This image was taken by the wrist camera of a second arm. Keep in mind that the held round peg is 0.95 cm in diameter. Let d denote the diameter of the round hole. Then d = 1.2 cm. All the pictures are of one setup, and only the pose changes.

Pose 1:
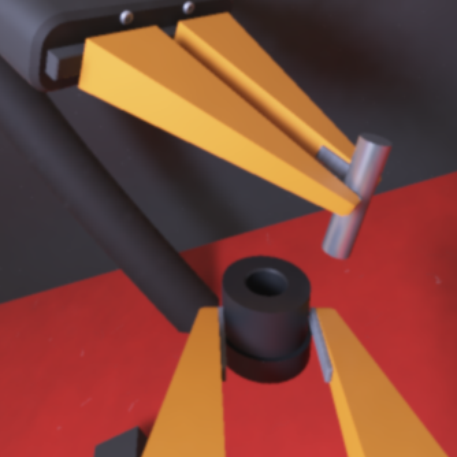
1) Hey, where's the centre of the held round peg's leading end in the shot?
(336, 249)

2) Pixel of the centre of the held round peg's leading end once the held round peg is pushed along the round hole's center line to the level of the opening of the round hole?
(335, 252)

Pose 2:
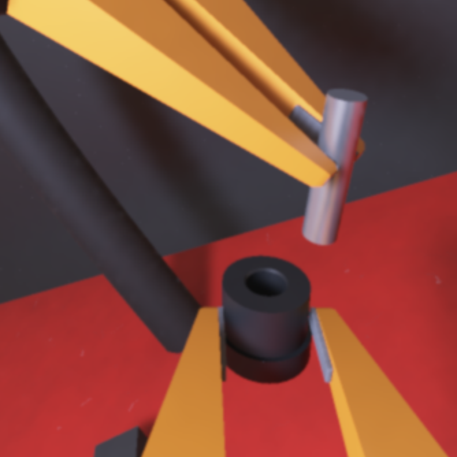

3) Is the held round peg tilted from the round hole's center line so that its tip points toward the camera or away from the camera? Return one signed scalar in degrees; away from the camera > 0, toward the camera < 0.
3

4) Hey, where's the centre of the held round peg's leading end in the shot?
(319, 233)

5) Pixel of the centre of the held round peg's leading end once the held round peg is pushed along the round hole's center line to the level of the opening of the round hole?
(313, 295)

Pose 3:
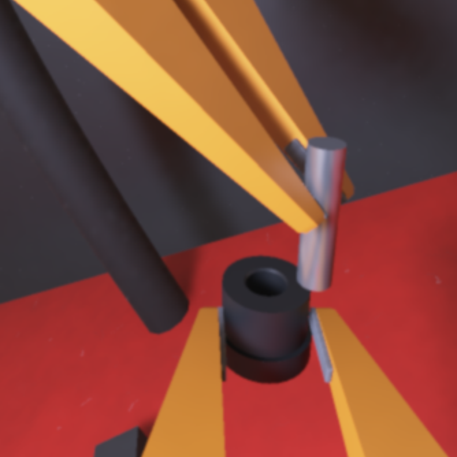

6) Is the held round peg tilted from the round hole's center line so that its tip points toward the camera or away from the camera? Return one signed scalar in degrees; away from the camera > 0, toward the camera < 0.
0

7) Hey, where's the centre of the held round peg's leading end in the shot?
(314, 279)

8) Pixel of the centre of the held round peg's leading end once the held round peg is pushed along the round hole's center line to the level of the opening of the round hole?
(312, 304)
